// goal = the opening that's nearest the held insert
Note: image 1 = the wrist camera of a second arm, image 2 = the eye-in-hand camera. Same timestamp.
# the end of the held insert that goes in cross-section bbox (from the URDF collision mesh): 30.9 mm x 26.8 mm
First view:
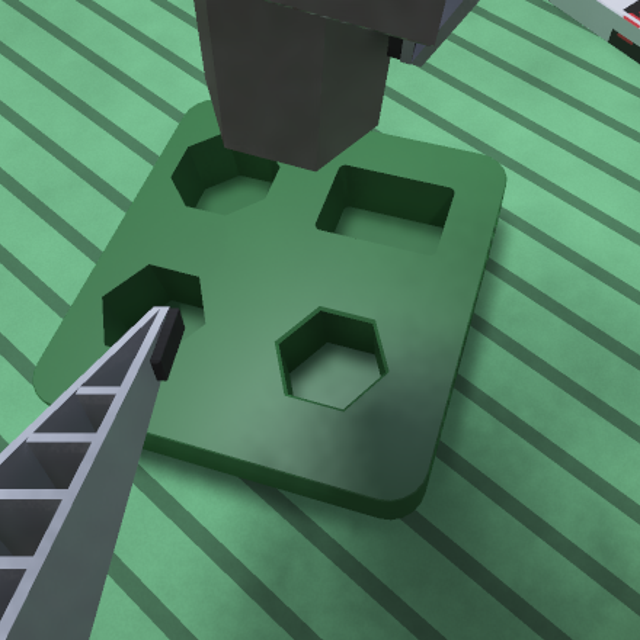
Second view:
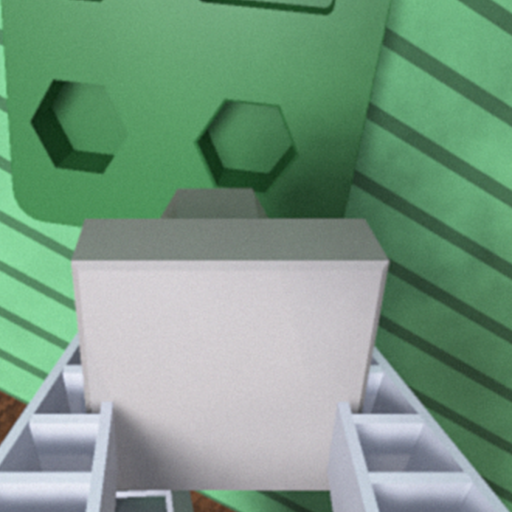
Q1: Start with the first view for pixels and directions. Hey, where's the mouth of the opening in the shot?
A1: (331, 356)

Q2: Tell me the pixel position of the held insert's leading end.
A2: (292, 107)

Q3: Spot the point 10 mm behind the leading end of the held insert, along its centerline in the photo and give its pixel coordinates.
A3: (292, 60)

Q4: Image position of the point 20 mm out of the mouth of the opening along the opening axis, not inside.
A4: (324, 324)

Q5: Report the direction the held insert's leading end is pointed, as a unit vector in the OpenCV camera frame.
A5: [-0.14, 0.40, 0.90]

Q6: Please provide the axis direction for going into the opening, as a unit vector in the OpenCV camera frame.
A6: [0.01, 0.45, 0.90]

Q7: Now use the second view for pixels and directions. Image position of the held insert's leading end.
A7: (213, 244)

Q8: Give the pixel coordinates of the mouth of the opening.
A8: (245, 149)

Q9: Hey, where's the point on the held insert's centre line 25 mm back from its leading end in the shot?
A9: (217, 300)

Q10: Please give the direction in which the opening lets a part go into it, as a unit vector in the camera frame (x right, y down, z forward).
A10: [0.16, -0.51, 0.85]

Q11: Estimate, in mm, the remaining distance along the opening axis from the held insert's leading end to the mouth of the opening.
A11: 91.1 mm

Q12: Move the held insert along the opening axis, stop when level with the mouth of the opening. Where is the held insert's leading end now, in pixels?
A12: (247, 134)

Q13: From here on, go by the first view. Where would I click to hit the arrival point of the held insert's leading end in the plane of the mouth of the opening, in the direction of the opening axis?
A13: (335, 342)

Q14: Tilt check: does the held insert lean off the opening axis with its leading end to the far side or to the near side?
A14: far side

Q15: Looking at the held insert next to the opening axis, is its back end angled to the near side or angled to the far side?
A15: near side

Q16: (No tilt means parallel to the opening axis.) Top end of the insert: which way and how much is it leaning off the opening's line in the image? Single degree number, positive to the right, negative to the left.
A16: 8.2°

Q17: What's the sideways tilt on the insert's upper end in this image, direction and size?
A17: Right, 8.2°

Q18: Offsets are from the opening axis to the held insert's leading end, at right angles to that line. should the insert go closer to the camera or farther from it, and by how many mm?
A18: closer to the camera, 4.5 mm

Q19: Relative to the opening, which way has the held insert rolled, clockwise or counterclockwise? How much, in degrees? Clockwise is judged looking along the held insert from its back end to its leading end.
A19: counterclockwise, 4.5°

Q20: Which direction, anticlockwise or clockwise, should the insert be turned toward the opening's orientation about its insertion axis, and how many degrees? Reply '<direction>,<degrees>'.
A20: clockwise,4.5
